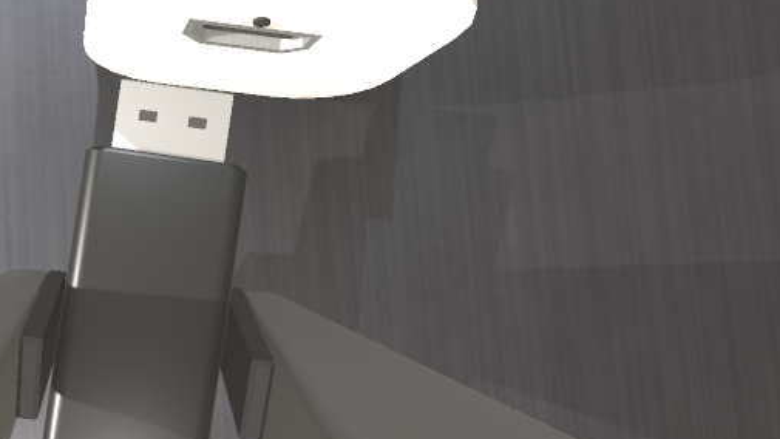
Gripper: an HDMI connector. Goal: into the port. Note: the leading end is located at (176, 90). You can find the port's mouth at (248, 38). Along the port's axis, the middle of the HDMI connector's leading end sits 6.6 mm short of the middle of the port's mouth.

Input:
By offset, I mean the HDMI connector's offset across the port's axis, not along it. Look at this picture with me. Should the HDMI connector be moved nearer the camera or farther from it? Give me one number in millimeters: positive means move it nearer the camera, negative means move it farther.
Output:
+1 mm

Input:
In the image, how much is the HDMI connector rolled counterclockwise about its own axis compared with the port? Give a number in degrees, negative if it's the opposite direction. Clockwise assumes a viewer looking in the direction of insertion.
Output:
+6

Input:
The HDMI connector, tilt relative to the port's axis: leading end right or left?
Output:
right

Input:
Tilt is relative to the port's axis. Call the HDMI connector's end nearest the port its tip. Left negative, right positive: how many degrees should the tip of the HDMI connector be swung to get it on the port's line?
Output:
-3°

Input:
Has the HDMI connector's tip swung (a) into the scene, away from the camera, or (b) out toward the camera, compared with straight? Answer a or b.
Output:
b
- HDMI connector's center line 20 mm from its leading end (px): (153, 245)
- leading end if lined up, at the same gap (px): (243, 90)
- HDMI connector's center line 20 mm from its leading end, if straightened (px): (162, 245)
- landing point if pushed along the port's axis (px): (180, 39)
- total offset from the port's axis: 8 mm
